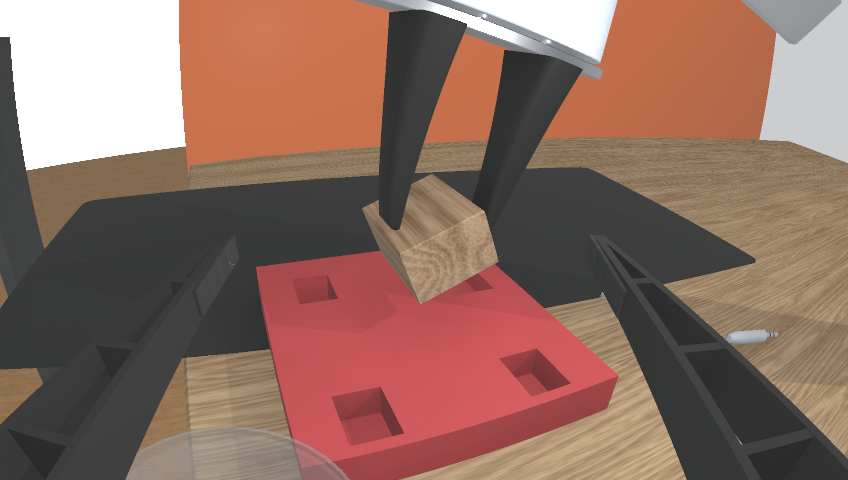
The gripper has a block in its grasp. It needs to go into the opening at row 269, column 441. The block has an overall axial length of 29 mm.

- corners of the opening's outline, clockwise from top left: (393, 254), (453, 246), (494, 286), (427, 298)
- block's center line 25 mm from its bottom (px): (420, 216)
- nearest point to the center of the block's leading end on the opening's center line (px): (444, 225)
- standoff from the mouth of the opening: 29 mm
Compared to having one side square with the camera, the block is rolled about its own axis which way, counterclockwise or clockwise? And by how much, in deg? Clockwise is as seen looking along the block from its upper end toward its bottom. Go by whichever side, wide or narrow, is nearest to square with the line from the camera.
counterclockwise, 14 deg
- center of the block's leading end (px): (435, 257)
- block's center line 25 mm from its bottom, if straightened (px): (438, 210)
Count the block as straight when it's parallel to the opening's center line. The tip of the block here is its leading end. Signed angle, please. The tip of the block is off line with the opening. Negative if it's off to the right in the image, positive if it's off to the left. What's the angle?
-19°
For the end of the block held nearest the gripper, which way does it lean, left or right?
left
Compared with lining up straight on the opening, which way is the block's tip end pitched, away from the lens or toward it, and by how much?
Away from the lens, 10°
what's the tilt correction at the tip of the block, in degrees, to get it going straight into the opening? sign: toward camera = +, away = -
+10°
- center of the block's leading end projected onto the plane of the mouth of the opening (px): (432, 306)
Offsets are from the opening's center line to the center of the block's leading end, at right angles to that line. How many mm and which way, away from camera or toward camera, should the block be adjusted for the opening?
42 mm away from the camera.
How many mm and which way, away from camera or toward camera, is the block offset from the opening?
42 mm toward the camera.
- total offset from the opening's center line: 42 mm
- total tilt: 22 deg
